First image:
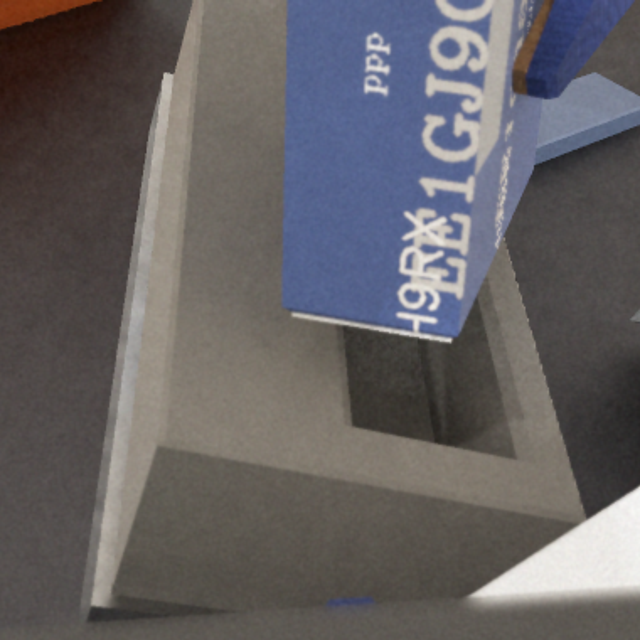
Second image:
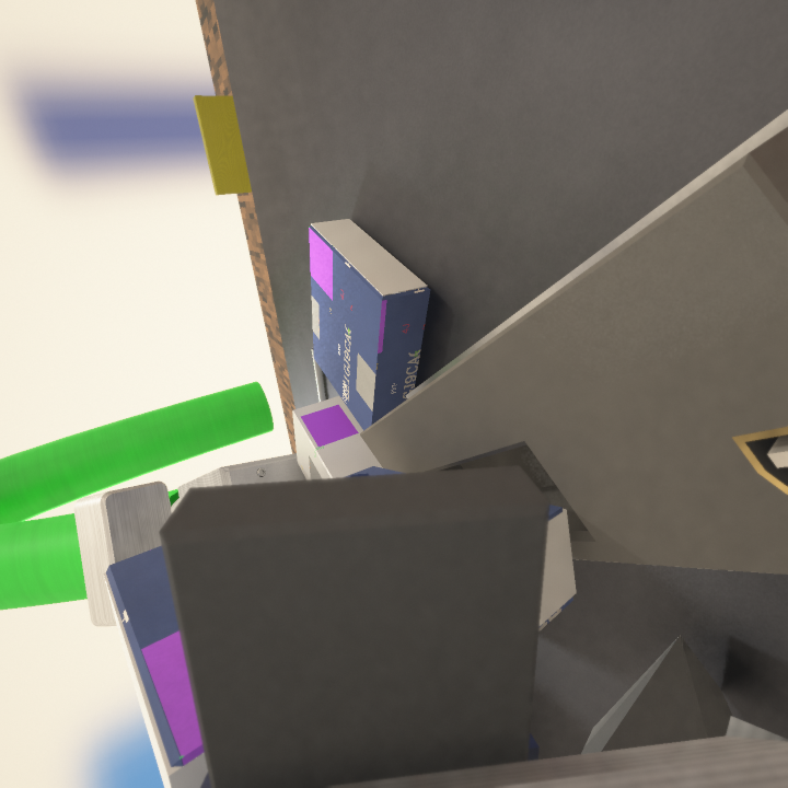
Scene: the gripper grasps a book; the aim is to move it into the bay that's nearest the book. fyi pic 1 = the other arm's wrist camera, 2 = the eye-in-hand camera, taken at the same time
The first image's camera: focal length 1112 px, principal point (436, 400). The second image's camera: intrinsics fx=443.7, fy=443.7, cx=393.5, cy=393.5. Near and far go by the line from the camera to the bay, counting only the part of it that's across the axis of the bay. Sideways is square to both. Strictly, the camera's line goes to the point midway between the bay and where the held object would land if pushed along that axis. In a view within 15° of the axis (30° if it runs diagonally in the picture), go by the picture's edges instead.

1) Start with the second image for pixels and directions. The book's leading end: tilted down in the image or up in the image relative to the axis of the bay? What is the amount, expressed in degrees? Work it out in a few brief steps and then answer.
Leading end at (455, 517)
50 mm back along its center line: (295, 603)
If it were straight, that would be at (309, 652)
The difference has a component of 43.2 px up in the image
At about 4.67 px/mm, that's 43.2 / 4.67 = 9.3 mm
Its back end leans asin(9.3 / 50) = 11° that way, so its leading end points down in the image
Answer: 11° down

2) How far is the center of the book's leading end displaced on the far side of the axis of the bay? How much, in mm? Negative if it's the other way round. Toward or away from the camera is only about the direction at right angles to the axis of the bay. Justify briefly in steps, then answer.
The second image: leading end at (455, 517), bay at (472, 502)
The first image: leading end at (429, 234), bay at (412, 272)
Let g be the gap along the axis, d the offset away from the second image's camera, and s the offset downward in the second image
s ≈ 0.0 mm
In the second image it looks 6.2 mm out along the axis: 0.9 g + 0.44 d = 6.2
In the first image it looks 6.0 mm out along the axis: 0.86 g - 0.42 d + 0.3 s = 6.0
Solving: g = 6.9 mm, d = -0.1 mm
Answer: -0.1

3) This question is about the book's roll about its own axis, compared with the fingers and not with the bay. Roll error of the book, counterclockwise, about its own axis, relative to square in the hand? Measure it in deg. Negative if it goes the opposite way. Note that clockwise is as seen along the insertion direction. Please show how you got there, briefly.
Across its leading end, its midline runs from (450, 483) to (460, 549)
Square in the fingers, that would run from (456, 485) to (455, 547)
So it's rolled about 12° counterclockwise
Answer: 12

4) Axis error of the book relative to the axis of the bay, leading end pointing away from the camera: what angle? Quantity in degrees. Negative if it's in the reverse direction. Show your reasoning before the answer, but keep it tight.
If it were straight, the book would be seen about 67° from end-on
It's seen about 51° from end-on
Its back end leans 67 - 51 = 16° towards the camera, so its leading end points away from the camera
Answer: 16

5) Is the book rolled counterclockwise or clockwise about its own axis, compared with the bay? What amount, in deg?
21° clockwise

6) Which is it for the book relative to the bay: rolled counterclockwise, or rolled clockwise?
clockwise
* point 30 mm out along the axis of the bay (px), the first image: (491, 97)
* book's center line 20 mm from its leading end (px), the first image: (440, 98)
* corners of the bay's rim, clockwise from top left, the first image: (328, 135), (452, 171), (522, 452), (356, 418)
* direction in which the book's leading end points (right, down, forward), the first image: [-0.08, 0.87, 0.48]
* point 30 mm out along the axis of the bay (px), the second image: (395, 572)
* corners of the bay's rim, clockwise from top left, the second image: (403, 482), (524, 448), (585, 535), (440, 534)
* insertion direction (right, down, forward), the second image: [0.74, -0.50, 0.45]
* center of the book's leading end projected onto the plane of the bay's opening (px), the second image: (472, 502)
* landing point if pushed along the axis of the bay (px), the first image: (412, 272)
